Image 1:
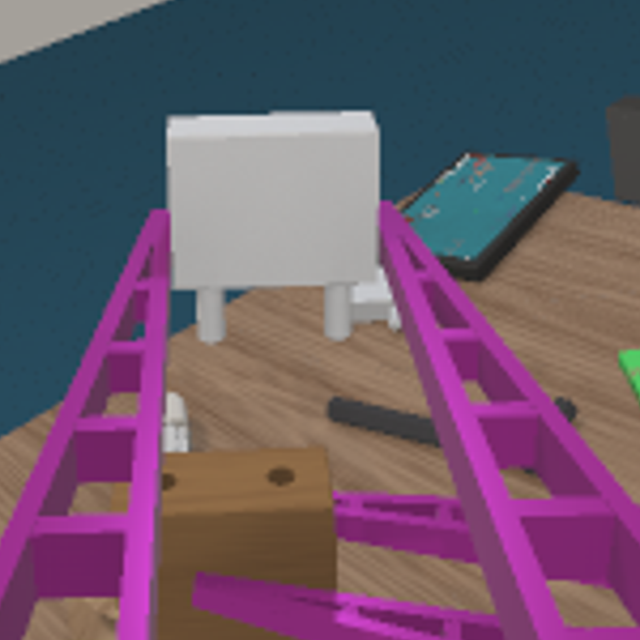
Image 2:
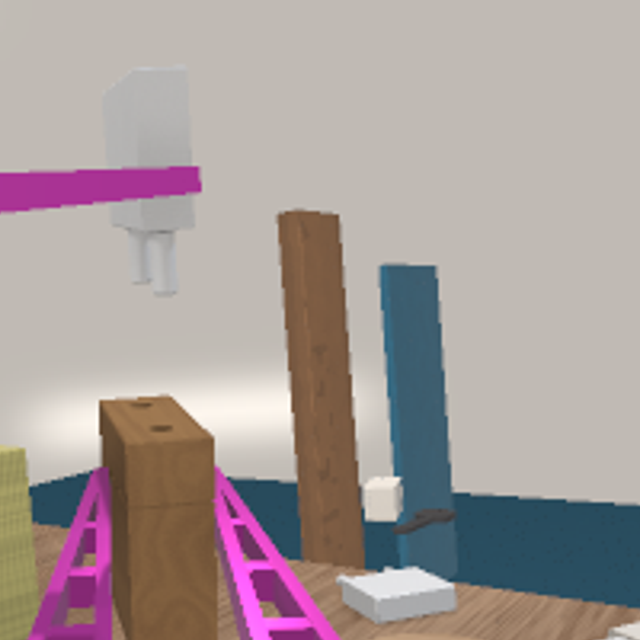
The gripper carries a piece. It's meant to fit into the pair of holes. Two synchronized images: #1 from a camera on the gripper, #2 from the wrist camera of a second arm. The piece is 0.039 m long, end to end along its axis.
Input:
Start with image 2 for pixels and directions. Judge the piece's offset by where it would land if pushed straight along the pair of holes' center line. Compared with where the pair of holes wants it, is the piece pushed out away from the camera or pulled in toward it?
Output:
Pulled in
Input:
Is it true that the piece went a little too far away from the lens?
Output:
No
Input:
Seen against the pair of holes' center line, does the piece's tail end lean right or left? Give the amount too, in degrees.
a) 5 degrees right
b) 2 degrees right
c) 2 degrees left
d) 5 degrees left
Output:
c
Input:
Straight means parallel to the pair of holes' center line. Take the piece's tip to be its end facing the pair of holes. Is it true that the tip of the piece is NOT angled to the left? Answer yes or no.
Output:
yes
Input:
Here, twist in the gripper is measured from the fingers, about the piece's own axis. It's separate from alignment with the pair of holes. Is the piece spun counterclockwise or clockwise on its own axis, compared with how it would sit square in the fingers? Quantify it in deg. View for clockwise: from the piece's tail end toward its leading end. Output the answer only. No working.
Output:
Clockwise, 1 degree
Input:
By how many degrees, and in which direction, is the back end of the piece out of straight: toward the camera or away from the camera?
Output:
2°, toward the camera
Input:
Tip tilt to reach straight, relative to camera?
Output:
2° toward the camera.
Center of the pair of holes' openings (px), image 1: (221, 479)
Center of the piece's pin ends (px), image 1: (274, 336)
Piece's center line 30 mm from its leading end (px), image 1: (272, 177)
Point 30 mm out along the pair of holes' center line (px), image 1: (211, 332)
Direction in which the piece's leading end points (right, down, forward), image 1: [0.03, 0.94, 0.33]
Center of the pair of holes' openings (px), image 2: (150, 416)
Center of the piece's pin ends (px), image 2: (152, 288)
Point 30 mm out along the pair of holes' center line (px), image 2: (146, 279)
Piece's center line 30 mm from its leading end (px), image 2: (143, 132)
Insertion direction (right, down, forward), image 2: [0.04, 0.98, 0.18]
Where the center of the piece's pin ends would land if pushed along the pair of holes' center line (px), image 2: (157, 428)
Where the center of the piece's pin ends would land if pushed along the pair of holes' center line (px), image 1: (282, 479)
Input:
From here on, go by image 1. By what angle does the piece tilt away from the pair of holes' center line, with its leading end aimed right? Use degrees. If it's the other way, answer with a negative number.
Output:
-2
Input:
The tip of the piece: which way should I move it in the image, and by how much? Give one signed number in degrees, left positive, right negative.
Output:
-2°
